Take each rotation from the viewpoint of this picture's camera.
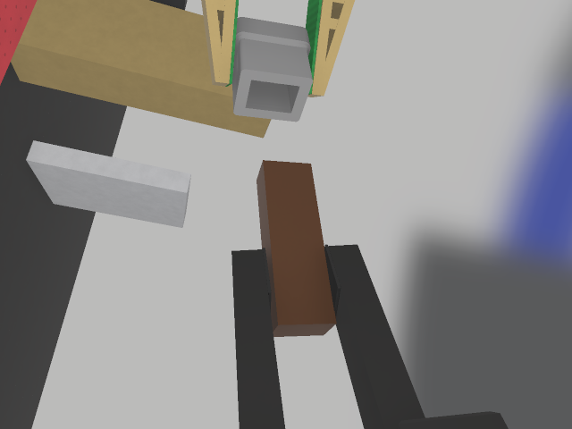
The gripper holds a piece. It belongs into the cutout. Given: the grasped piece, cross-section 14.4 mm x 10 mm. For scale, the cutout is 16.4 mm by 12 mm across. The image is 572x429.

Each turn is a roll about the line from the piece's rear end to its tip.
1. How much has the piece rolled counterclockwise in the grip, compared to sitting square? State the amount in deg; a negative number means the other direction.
-9
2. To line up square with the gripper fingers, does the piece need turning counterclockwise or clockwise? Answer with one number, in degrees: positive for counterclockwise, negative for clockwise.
9
